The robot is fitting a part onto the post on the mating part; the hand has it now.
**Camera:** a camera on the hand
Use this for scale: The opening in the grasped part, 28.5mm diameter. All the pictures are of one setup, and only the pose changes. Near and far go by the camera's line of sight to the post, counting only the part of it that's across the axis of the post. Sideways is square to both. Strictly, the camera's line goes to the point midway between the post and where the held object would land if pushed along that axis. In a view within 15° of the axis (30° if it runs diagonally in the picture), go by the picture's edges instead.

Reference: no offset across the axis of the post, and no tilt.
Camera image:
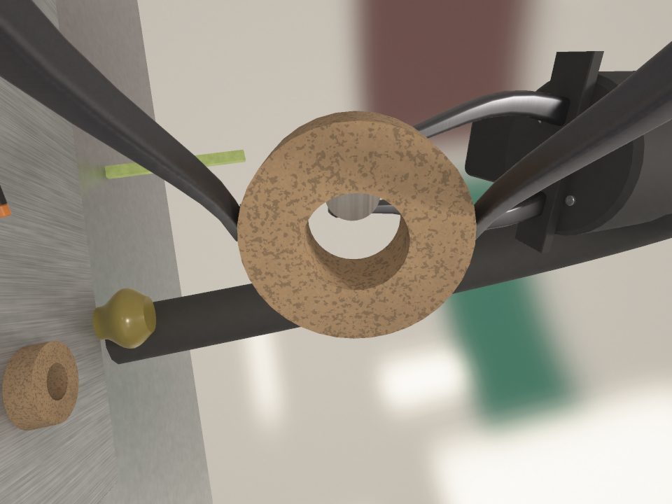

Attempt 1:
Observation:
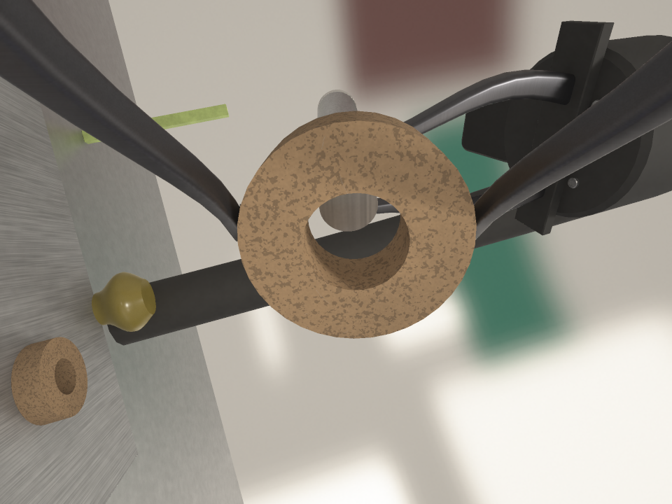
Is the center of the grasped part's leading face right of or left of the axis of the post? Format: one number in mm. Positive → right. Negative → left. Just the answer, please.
+1.2

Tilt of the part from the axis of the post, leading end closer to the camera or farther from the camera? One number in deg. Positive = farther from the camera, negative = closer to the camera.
+8

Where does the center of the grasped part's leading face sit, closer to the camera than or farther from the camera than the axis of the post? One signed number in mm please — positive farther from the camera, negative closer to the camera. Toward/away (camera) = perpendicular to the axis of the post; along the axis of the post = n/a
-2.9

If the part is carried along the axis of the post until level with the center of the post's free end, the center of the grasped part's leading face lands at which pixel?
(351, 198)

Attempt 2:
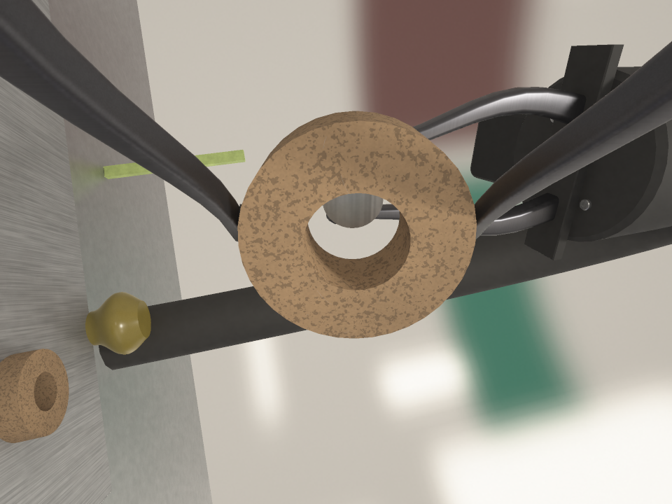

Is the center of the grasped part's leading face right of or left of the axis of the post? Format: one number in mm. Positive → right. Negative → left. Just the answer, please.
-0.1

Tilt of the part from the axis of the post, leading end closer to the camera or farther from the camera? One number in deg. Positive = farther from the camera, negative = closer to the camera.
0

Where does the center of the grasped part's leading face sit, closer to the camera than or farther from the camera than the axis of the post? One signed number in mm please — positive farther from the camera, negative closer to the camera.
+2.1

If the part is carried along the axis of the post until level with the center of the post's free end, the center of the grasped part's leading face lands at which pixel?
(352, 206)

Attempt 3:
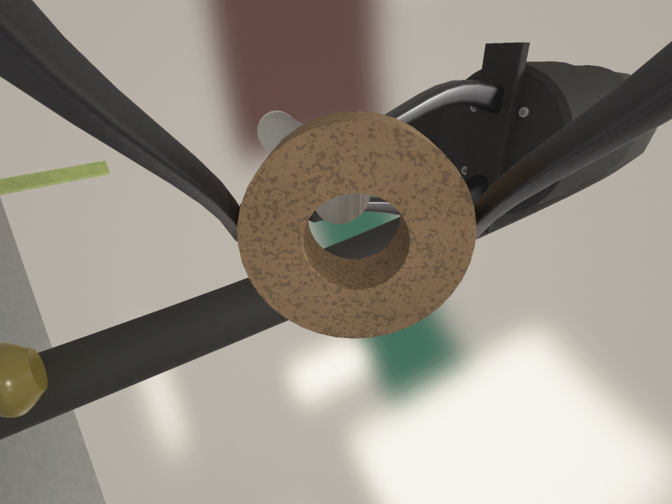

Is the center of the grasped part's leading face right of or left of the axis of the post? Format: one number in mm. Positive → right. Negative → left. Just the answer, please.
+0.1

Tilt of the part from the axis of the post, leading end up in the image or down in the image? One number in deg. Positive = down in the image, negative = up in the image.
0

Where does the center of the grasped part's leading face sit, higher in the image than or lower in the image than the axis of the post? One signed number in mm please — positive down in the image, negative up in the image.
+3.7

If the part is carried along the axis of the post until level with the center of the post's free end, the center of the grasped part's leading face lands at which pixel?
(342, 206)

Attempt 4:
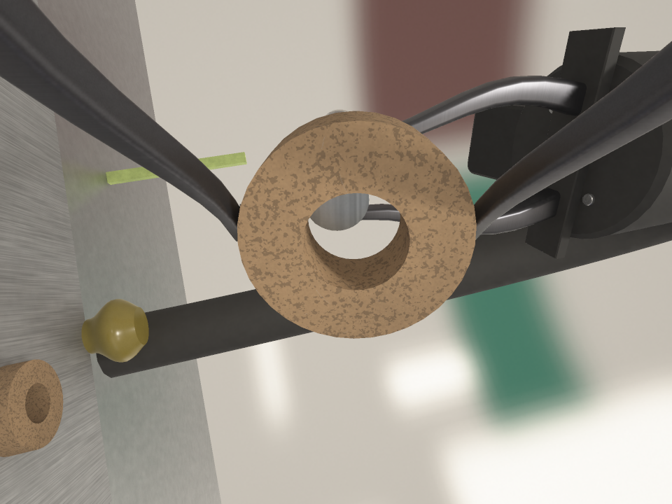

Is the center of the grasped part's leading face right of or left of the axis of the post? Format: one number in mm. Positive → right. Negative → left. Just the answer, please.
+5.4

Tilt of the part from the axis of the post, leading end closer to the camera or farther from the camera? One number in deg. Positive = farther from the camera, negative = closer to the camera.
0

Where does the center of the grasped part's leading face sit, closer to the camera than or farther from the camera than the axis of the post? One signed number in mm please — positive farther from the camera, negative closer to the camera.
+4.9

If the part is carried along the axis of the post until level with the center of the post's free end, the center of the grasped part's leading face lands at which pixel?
(353, 215)

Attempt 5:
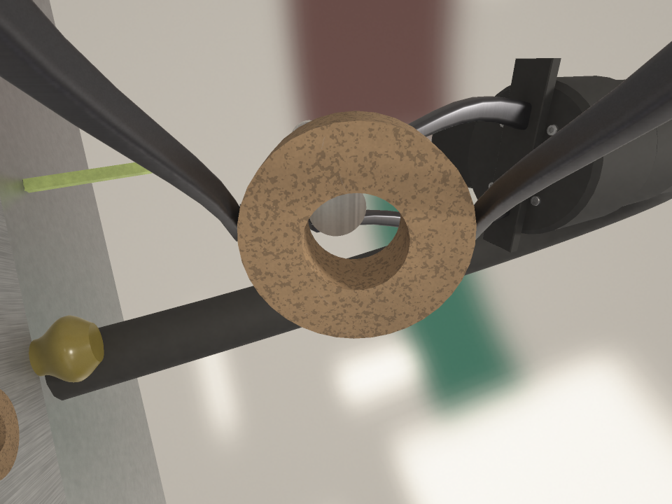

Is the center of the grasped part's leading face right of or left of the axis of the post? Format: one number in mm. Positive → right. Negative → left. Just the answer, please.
+3.7

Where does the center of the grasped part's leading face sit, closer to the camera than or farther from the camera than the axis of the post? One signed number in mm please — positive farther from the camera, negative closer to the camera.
-1.0

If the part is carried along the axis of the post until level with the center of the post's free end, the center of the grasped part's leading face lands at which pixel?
(346, 202)

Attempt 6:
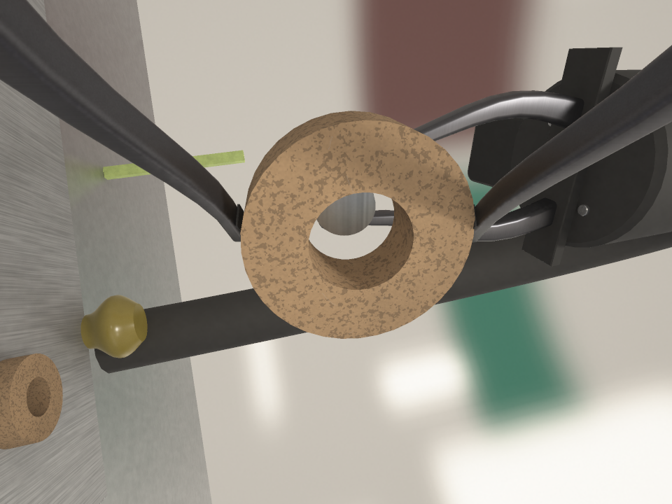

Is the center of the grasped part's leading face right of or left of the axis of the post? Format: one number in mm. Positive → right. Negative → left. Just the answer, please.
+1.5

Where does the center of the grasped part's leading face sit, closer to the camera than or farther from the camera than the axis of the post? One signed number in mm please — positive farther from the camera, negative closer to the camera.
+1.1

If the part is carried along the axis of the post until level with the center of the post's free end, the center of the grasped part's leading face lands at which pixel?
(349, 210)

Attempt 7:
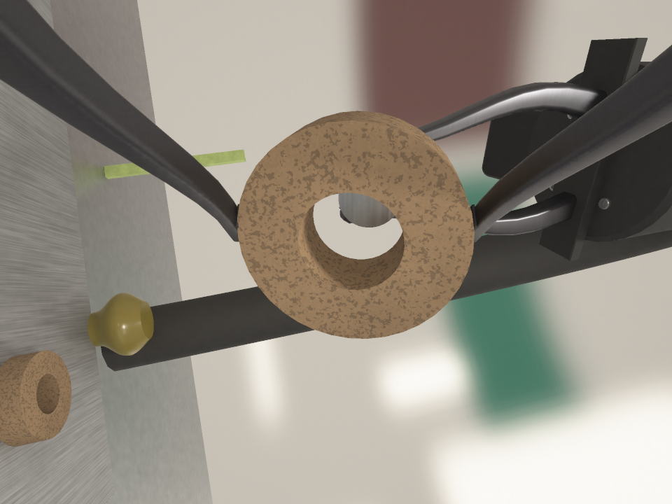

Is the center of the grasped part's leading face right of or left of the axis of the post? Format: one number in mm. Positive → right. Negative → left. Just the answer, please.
-4.5

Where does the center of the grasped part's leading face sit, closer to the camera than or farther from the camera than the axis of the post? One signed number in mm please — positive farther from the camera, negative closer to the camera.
+3.4

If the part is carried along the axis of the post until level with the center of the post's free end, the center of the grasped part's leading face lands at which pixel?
(357, 210)
